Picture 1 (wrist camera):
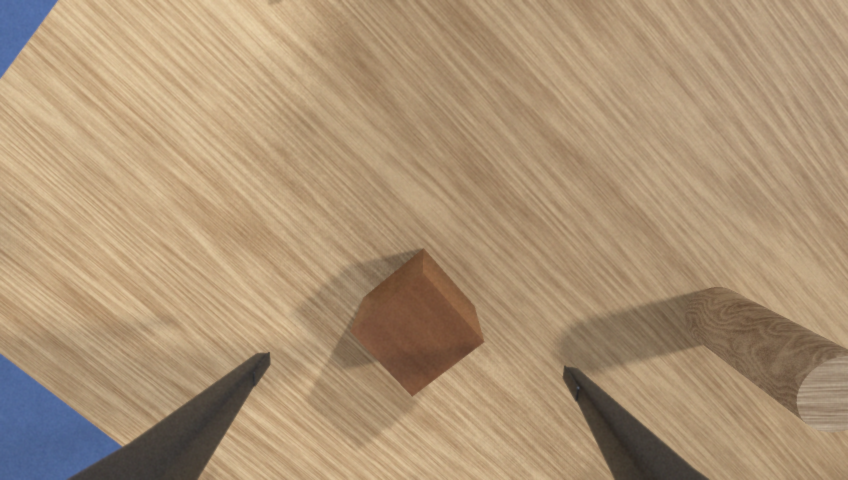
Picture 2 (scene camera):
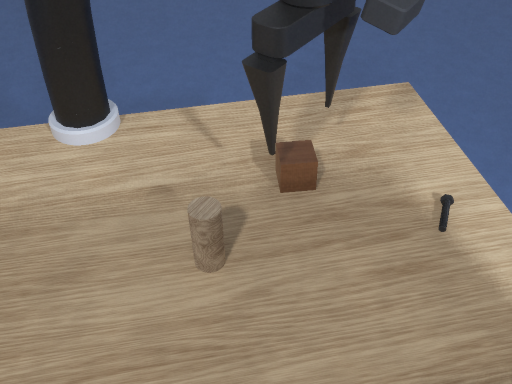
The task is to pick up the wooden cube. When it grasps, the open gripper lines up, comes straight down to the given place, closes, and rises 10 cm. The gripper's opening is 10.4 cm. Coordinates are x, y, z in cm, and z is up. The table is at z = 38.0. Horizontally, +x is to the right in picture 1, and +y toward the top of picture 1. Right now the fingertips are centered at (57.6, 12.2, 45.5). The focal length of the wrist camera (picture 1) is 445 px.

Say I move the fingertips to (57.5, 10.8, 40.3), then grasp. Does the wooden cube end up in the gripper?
No

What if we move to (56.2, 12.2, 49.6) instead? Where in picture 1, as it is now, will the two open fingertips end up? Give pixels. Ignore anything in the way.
(164, 435) and (558, 453)

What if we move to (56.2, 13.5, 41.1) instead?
(270, 283) and (504, 294)

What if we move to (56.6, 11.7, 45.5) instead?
(244, 370) and (534, 384)

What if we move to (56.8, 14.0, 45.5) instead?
(244, 310) and (544, 324)

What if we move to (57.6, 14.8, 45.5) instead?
(264, 289) and (568, 303)

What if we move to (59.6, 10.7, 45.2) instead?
(330, 393) and (612, 406)

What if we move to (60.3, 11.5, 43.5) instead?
(355, 351) and (614, 363)
